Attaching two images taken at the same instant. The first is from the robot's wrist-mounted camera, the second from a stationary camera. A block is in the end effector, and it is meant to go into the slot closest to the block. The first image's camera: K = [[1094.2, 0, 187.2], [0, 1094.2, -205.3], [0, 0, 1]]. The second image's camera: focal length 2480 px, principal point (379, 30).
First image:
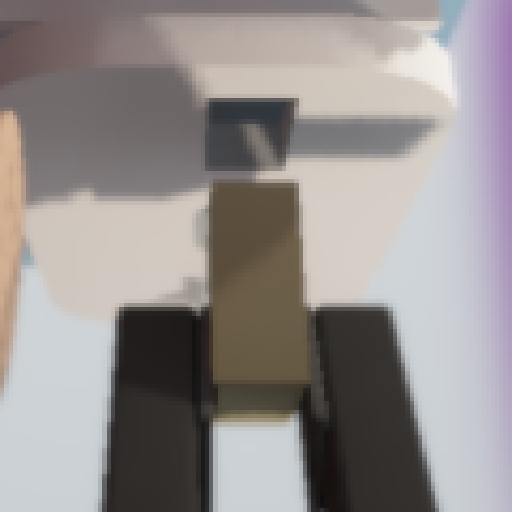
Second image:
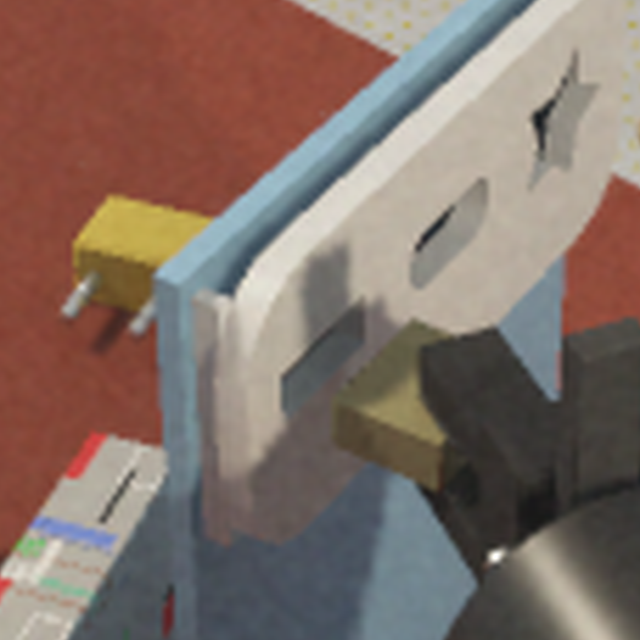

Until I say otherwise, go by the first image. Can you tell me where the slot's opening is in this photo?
(248, 137)

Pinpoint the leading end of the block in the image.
(249, 212)

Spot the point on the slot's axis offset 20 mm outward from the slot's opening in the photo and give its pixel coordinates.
(253, 303)

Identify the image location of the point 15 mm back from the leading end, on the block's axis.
(254, 345)

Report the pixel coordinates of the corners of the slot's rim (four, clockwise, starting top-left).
(206, 99), (298, 99), (283, 170), (204, 170)

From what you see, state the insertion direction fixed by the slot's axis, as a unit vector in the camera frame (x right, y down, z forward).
[0.00, -0.79, 0.61]

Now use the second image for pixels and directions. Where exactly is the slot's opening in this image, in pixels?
(324, 359)

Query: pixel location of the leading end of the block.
(371, 380)

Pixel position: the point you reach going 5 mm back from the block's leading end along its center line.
(396, 390)

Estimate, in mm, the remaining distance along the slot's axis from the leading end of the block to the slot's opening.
9.5 mm

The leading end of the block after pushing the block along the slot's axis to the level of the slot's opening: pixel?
(323, 360)

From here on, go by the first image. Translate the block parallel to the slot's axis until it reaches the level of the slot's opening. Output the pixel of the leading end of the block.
(247, 136)

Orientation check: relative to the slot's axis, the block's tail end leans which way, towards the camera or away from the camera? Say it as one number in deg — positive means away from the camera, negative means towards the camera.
0.0
